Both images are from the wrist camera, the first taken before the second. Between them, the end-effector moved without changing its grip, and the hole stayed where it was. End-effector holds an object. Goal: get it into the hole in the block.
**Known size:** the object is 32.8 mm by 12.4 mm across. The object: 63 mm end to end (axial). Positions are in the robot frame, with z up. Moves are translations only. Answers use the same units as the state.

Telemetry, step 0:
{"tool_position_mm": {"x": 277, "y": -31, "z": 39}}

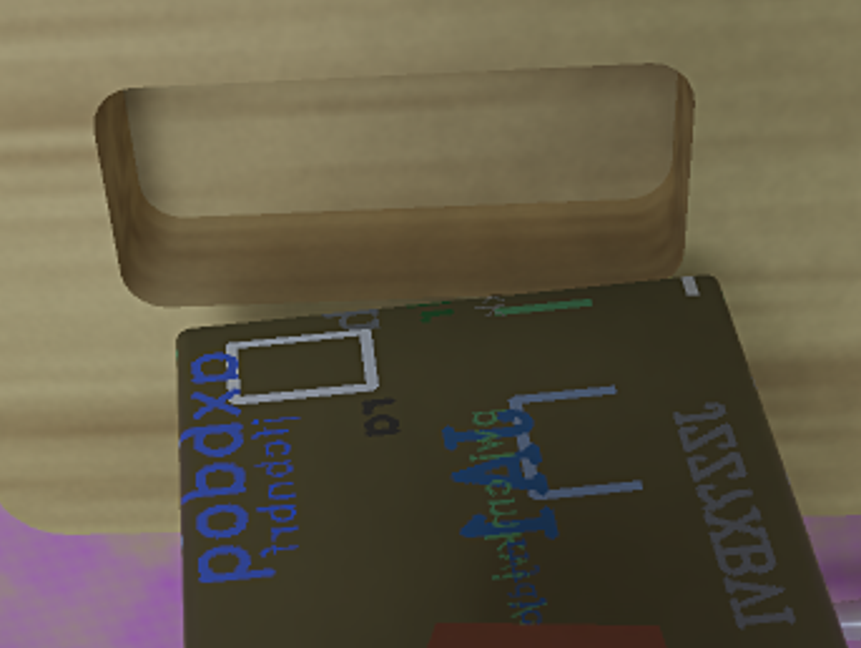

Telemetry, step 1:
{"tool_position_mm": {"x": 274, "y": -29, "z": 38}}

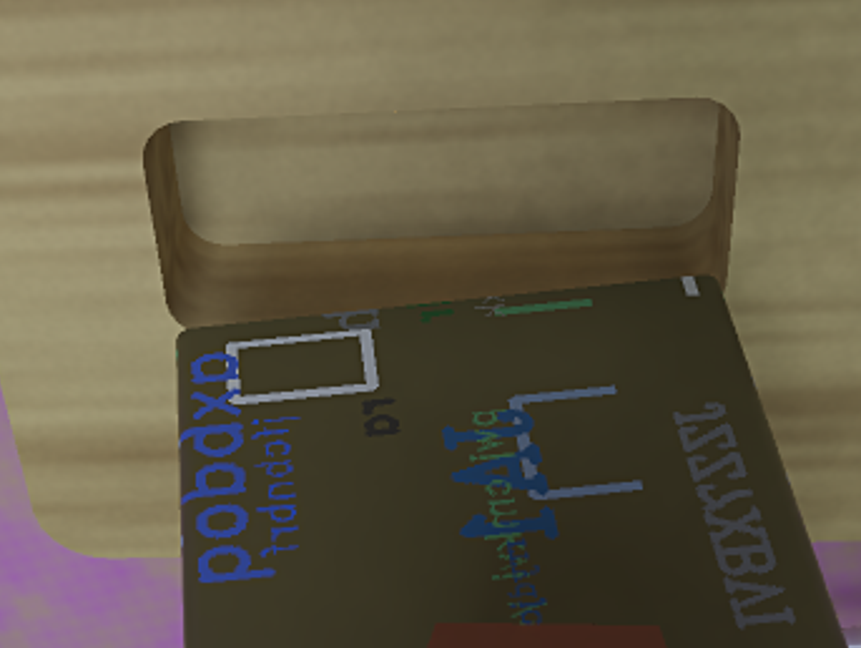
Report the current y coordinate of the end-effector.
-29 mm

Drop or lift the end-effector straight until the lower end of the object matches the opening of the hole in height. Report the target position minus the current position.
{"x": 0, "y": 0, "z": -8}

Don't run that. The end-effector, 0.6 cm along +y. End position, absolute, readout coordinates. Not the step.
{"x": 274, "y": -23, "z": 38}
